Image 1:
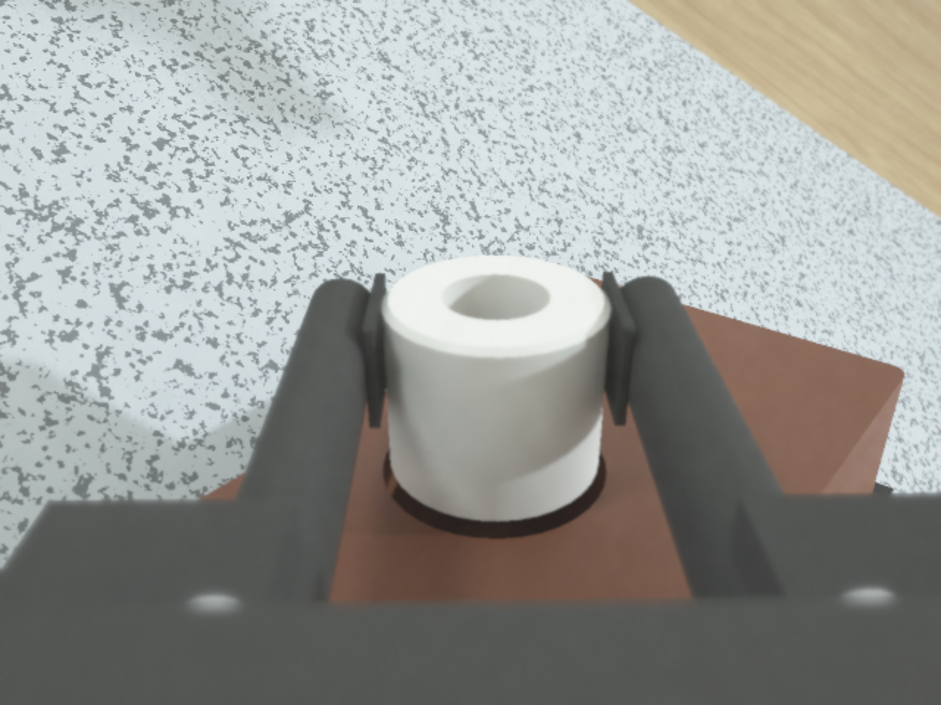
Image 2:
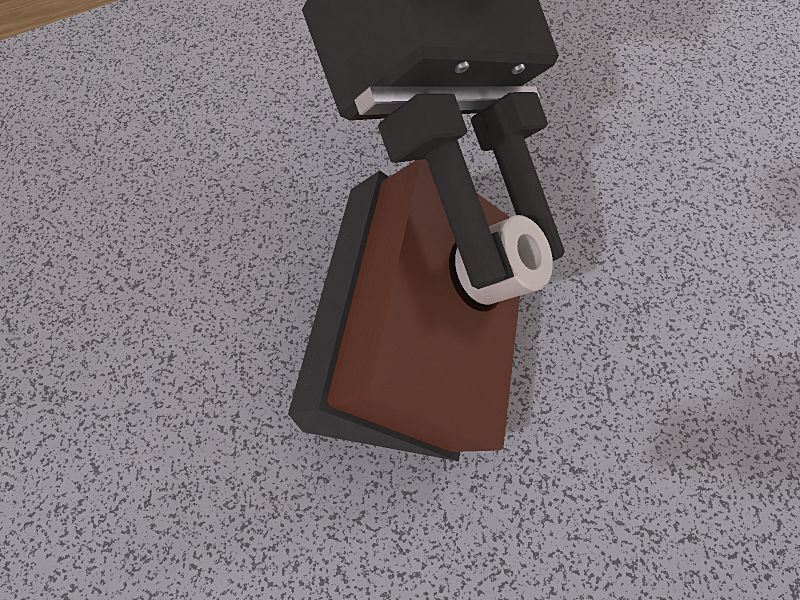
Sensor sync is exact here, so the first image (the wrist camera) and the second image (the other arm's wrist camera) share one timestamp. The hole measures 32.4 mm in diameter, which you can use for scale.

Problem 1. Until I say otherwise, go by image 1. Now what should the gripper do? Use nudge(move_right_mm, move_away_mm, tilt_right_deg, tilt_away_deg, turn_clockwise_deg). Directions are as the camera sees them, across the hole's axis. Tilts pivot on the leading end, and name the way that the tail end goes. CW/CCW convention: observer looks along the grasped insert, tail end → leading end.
nudge(0.0, 1.0, 0, 0, 0)

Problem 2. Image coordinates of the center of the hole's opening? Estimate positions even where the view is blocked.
[494, 463]

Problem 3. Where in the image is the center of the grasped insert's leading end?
[494, 453]

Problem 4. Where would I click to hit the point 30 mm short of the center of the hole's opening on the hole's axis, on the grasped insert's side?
[495, 274]

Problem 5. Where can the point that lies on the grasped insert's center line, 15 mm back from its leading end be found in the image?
[495, 361]

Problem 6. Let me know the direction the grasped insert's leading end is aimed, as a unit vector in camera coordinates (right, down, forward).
[0.00, 0.88, 0.47]

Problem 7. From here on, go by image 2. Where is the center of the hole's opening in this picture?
[477, 273]

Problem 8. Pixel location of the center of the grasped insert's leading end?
[481, 269]

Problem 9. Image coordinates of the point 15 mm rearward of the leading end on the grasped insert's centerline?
[509, 259]

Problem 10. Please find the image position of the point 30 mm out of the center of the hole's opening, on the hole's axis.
[536, 252]

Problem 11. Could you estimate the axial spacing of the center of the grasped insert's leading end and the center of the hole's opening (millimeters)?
2.6

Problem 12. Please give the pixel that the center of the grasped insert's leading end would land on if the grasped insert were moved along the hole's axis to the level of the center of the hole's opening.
[476, 270]

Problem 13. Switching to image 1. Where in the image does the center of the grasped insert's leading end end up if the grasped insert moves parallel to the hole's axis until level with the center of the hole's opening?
[494, 467]
